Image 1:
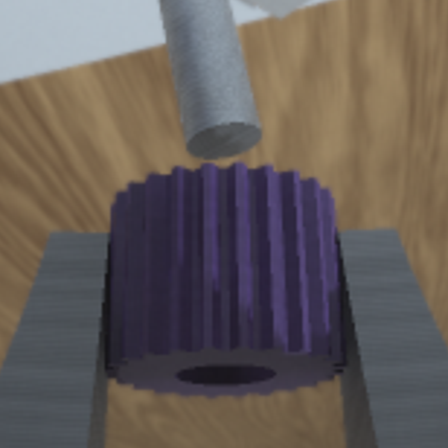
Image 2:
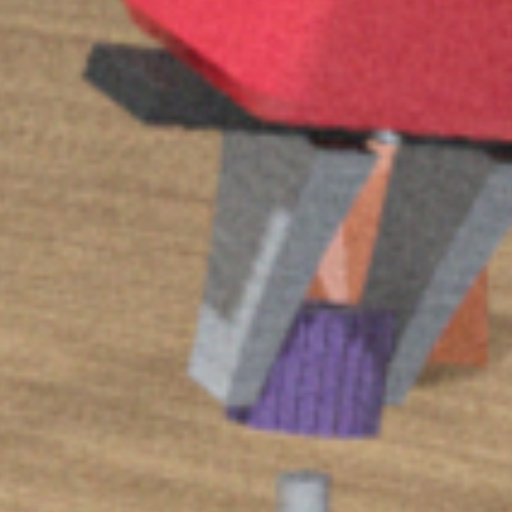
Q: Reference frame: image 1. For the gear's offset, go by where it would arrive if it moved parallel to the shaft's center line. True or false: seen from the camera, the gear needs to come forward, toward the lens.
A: True

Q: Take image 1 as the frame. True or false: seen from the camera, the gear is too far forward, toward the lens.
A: False

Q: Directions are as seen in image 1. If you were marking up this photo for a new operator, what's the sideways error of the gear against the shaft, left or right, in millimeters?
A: Left, 2 mm

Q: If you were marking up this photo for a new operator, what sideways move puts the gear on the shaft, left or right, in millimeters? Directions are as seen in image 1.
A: Right, 2 mm

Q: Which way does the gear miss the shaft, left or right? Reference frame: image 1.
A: left

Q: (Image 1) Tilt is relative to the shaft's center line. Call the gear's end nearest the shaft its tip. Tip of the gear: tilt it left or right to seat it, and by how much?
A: Left by 10°

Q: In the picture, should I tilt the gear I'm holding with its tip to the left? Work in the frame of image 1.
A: Yes
